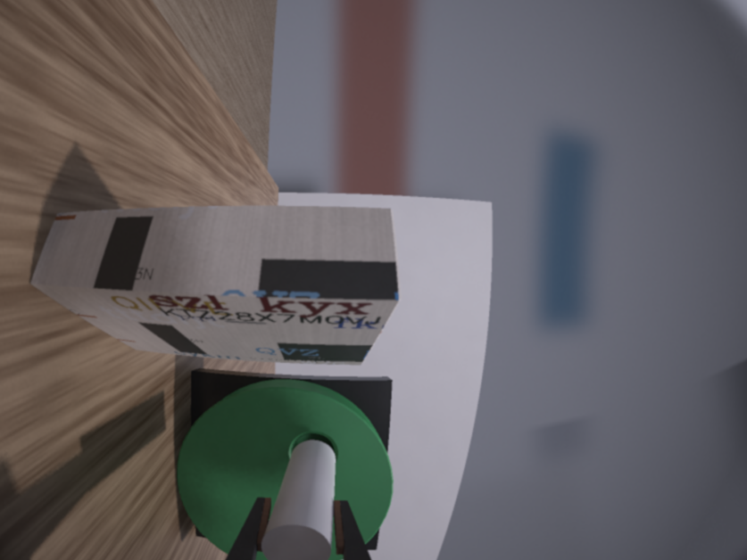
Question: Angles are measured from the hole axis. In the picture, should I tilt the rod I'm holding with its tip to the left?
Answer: Yes

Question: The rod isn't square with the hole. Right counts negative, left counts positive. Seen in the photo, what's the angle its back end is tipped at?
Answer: 3°

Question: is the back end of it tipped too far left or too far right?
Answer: left

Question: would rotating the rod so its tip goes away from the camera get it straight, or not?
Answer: yes

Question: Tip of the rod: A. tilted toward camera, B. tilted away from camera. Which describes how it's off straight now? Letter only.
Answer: A

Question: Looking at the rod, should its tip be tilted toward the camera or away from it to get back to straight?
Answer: away

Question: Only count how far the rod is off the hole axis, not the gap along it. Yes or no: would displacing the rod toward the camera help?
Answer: No
